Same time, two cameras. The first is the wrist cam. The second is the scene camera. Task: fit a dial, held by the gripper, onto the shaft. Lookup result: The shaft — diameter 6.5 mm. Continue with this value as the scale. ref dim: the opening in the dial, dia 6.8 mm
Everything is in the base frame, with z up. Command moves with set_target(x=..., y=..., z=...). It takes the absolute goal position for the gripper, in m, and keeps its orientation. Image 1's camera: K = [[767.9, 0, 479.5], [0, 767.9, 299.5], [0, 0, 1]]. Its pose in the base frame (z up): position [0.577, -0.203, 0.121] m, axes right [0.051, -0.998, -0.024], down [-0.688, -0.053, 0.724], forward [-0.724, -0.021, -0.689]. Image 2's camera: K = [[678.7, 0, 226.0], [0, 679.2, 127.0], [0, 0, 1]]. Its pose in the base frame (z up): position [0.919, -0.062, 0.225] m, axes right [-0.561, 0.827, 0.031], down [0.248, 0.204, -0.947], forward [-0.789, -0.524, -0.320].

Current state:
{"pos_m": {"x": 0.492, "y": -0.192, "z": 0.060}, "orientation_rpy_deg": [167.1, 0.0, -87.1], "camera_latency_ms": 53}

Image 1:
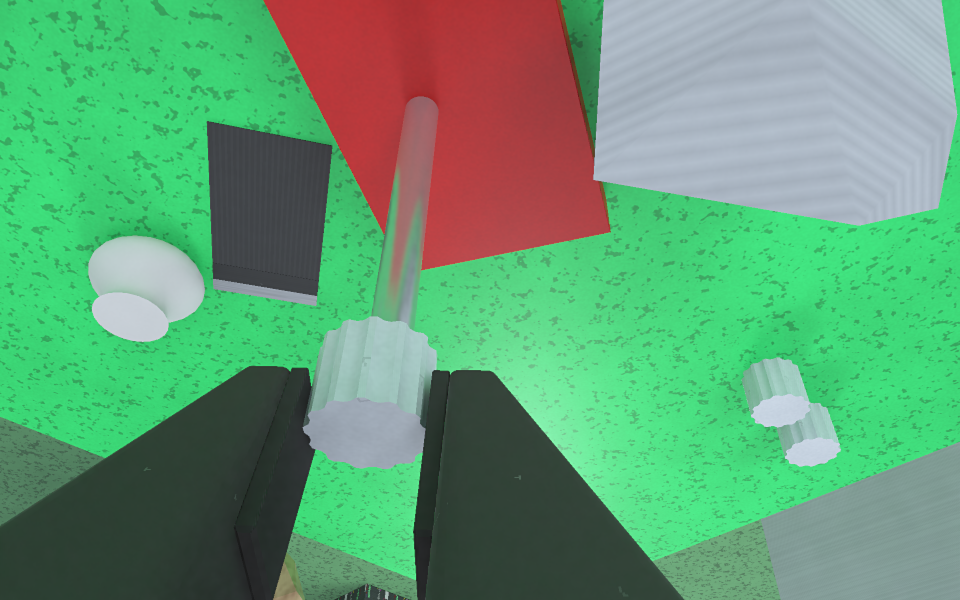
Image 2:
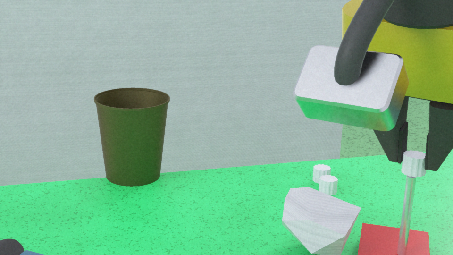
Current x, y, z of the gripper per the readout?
{"x": 0.492, "y": -0.192, "z": 0.060}
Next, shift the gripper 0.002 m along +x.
set_target(x=0.494, y=-0.192, z=0.060)
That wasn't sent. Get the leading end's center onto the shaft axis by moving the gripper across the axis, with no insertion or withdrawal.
set_target(x=0.491, y=-0.193, z=0.060)
